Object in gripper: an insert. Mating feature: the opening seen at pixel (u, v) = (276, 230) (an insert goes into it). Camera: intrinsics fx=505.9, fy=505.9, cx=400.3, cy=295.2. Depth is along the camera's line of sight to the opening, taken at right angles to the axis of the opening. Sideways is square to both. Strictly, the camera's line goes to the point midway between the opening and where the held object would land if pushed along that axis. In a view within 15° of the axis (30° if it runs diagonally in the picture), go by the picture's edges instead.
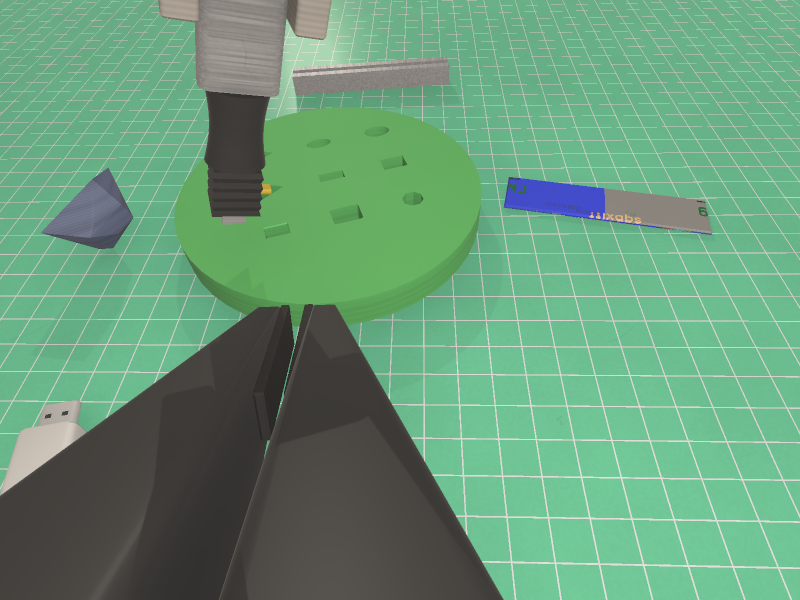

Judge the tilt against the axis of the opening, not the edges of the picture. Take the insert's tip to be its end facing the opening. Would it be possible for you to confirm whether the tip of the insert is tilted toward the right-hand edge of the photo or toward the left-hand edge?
It is tilted toward the left-hand edge.
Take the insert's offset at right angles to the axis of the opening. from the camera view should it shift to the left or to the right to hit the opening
to the right
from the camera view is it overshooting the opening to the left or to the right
to the left
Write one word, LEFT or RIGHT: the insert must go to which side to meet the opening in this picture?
RIGHT
